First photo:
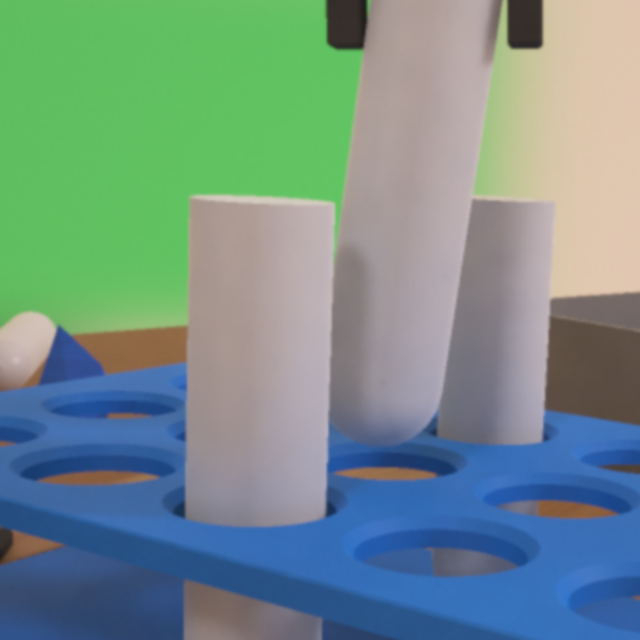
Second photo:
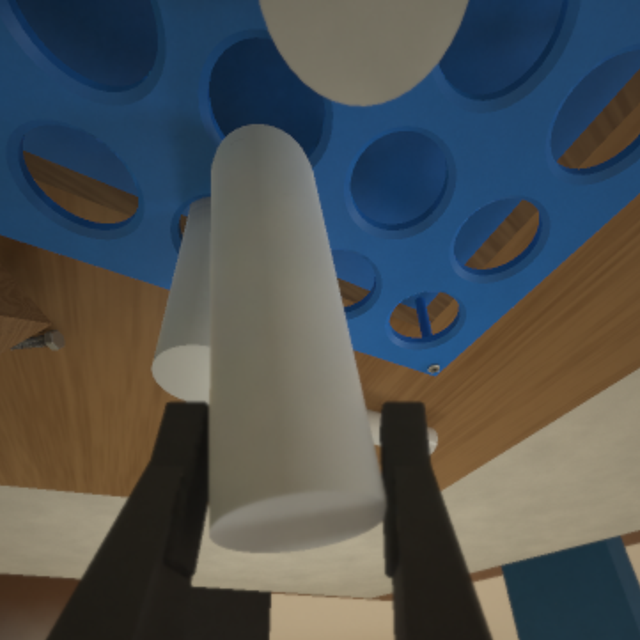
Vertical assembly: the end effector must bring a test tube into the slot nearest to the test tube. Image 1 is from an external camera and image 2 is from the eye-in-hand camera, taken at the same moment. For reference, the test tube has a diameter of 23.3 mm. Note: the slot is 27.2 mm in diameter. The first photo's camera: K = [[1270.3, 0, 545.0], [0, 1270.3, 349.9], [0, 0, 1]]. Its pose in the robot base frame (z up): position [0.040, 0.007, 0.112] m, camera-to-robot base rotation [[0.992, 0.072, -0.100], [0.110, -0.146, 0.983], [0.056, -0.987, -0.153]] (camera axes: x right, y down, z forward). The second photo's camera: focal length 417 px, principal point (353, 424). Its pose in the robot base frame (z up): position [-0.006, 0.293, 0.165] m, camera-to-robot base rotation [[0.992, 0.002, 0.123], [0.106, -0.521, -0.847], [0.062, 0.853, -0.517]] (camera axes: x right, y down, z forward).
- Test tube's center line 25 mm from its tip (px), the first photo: (390, 314)
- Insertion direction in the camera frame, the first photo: [-0.06, 0.99, 0.15]
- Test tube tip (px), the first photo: (371, 443)
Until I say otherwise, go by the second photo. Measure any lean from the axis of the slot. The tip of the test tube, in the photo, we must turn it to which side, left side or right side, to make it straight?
right
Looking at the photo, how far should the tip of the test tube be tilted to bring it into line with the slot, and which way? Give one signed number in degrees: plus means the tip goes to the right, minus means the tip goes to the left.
6°
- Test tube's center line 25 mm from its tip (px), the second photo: (268, 221)
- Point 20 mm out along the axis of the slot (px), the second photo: (263, 160)
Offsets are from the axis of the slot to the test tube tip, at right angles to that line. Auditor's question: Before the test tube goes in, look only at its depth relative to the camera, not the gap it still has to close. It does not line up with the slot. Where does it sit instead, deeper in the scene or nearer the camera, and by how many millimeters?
Deeper in the scene, 7.6 mm
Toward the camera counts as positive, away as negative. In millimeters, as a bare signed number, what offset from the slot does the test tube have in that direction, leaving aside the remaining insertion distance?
-7.6
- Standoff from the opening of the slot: 4.8 mm
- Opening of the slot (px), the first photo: (388, 459)
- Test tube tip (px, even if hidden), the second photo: (261, 159)
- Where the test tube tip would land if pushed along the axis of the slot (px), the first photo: (370, 468)
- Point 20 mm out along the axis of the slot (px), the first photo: (392, 359)
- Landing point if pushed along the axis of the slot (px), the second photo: (262, 149)
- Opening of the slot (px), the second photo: (267, 116)
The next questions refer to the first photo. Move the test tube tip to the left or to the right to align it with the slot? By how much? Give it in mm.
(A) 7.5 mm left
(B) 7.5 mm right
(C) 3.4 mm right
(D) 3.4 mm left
C
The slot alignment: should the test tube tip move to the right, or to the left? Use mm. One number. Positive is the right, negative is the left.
3.4
